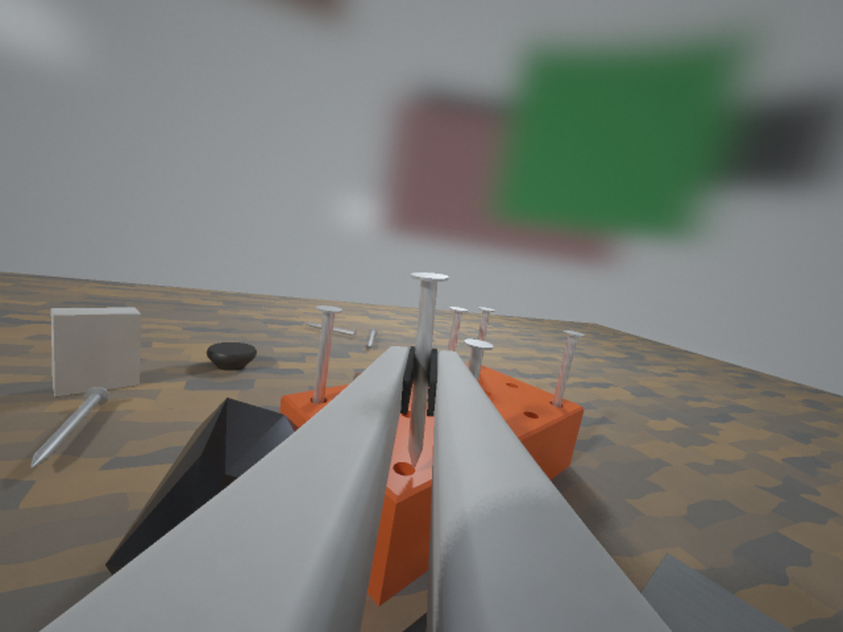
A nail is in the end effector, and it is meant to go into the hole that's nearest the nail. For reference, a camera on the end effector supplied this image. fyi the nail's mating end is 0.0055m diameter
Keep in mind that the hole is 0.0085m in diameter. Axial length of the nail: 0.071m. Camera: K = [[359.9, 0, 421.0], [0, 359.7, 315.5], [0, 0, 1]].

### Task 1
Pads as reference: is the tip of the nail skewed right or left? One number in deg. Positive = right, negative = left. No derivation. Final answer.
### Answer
0
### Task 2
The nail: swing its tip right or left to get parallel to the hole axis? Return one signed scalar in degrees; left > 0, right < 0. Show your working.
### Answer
Tip at (413, 468)
50 mm back along its center line: (424, 337)
If it were straight, that would be at (436, 336)
The difference has a component of 11.7 px left
At about 2.97 px/mm, that's 11.7 / 2.97 = 3.9 mm
Its upper end leans asin(3.9 / 50) = 4° that way, so its tip points right
Answer: 4
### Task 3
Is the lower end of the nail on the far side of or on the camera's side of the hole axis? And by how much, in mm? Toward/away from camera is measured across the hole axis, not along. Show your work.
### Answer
Tip at (413, 468), hole at (404, 468)
Gap along the axis ≈ 2.1 mm
Pushed straight in, it lands at (412, 473)
Its miss has a component of 2.7 px towards the camera
Scale that way ≈ 1.63 px/mm
Offset = 2.7 / 1.63 = 1.7 mm
Answer: Camera's side, 1.7 mm
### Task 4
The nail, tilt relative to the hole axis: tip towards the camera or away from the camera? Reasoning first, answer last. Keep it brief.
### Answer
Tip at (413, 468)
50 mm back along its center line: (424, 337)
If it were straight, that would be at (436, 336)
The difference has a component of 2.4 px towards the camera
At about 0.68 px/mm, that's 2.4 / 0.68 = 3.5 mm
Its upper end leans asin(3.5 / 50) = 4° that way, so its tip points away from the camera
Answer: Away
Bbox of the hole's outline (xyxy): [392, 462, 415, 475]
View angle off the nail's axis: 53°
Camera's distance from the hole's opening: 14.5 cm
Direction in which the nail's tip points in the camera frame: [-0.08, 0.97, 0.24]
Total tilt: 6°
